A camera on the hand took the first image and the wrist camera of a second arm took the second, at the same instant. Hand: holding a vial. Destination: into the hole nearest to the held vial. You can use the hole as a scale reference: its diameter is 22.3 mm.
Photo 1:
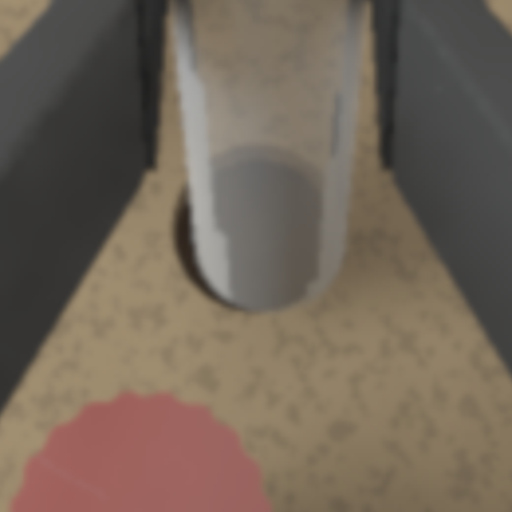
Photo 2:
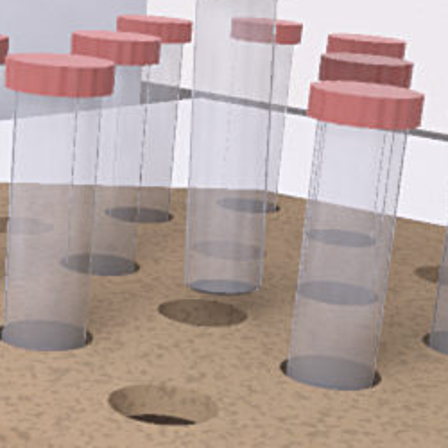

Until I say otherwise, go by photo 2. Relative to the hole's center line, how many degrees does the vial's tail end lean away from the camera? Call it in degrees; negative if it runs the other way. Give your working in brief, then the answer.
If it were straight, the vial would be seen about 74° from end-on
It's seen about 76° from end-on
Its tail end leans 76 - 74 = 2° further from the camera, so its tip points nearer to the camera
Final answer: 2
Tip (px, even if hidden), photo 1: (270, 241)
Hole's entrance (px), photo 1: (256, 226)
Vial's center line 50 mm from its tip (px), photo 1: (269, 74)
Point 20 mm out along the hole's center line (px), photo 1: (255, 178)
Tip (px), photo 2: (222, 287)
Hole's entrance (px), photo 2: (202, 312)
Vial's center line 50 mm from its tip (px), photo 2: (232, 80)
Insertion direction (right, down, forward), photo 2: [-0.07, 0.95, 0.29]
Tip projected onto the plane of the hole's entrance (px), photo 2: (219, 315)
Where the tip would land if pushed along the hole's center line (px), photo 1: (270, 256)
